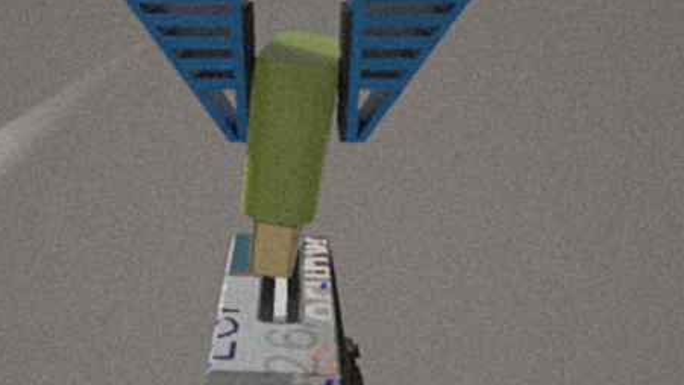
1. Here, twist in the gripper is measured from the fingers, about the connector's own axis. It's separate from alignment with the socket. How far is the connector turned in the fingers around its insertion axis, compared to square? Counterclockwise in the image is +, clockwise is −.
-6°

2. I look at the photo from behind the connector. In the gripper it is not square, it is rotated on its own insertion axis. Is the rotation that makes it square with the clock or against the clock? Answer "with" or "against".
against

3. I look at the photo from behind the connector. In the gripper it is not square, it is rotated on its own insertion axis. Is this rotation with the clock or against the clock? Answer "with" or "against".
with

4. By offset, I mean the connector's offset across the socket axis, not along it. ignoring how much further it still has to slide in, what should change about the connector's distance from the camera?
make it farther

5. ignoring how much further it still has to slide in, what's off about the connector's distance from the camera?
it's too close

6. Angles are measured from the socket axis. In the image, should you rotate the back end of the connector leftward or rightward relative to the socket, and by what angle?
Leftward, 5°

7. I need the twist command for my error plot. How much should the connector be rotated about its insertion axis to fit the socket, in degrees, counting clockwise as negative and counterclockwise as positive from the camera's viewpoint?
6°

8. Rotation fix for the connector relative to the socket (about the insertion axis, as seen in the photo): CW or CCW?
CCW

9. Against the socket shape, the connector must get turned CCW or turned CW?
CCW
